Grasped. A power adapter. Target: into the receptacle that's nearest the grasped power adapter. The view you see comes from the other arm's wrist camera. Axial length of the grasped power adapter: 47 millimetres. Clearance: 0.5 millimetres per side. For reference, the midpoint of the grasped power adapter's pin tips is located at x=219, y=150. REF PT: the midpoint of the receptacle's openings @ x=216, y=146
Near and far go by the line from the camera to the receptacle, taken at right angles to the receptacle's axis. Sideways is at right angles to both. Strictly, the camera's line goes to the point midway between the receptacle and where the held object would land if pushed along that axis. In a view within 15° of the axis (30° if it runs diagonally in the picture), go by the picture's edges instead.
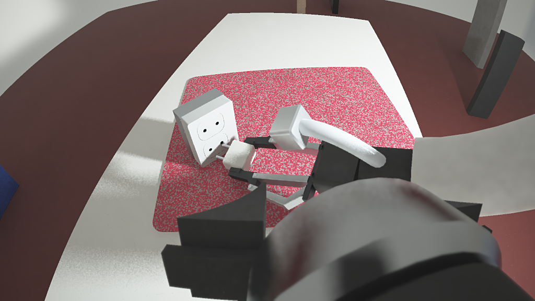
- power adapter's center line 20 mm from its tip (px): x=232, y=154
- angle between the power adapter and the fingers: 22 deg
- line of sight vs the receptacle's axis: 49 deg
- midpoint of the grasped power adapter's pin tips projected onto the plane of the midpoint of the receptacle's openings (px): x=217, y=148
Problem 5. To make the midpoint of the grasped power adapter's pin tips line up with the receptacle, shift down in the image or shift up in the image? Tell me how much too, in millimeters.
1.5 mm up
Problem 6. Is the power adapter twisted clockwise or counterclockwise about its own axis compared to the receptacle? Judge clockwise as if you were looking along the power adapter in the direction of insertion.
counterclockwise
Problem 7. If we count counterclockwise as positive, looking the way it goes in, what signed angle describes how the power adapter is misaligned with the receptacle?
13°
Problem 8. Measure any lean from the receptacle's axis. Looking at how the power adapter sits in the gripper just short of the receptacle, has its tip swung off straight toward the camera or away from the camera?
Its tip has swung 10° toward the camera.
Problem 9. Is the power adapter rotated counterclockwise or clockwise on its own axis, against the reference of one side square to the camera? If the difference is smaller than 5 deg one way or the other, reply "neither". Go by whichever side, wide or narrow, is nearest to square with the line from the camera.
clockwise
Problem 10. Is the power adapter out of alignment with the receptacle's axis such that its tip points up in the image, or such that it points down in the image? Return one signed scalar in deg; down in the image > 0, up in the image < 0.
23
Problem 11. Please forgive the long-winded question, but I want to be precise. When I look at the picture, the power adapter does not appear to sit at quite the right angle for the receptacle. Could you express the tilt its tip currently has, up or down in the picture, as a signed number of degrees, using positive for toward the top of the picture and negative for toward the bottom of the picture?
-23°
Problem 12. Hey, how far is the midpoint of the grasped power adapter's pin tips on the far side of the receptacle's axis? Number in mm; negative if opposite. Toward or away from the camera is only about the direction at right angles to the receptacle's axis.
4.8
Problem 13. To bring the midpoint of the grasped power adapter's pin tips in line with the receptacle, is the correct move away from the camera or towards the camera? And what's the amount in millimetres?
4.8 mm towards
